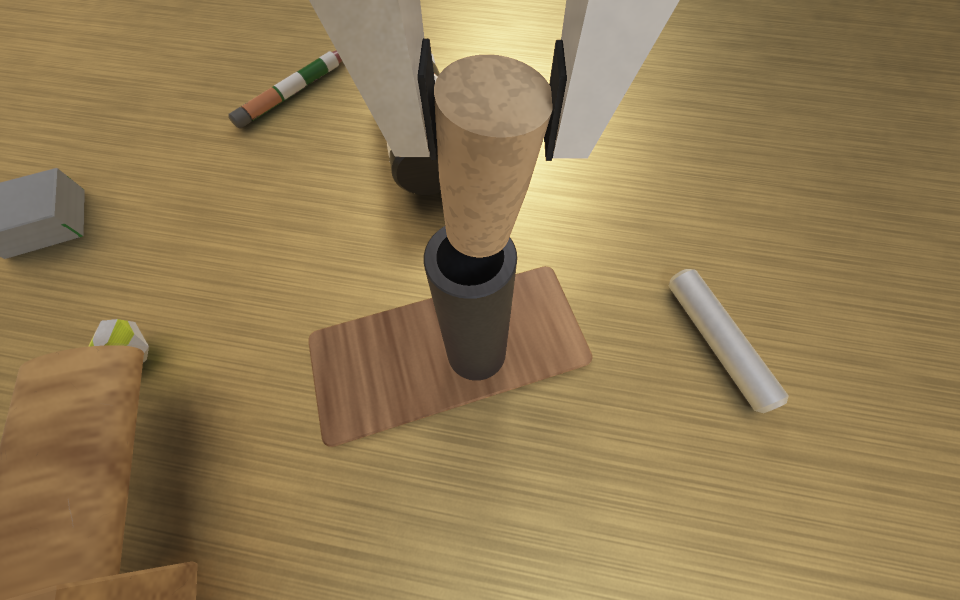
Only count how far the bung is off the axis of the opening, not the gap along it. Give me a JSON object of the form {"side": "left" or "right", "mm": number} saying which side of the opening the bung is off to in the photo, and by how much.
{"side": "right", "mm": 2.1}
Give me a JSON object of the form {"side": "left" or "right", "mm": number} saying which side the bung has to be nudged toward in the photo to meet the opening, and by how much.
{"side": "left", "mm": 2.1}
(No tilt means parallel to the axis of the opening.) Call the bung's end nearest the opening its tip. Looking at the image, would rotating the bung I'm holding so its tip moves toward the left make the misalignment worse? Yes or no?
Yes
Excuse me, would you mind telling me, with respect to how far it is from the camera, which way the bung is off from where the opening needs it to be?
Too near the camera
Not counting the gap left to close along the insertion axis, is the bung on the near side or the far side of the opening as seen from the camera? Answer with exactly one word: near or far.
near
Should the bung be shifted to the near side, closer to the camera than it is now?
No
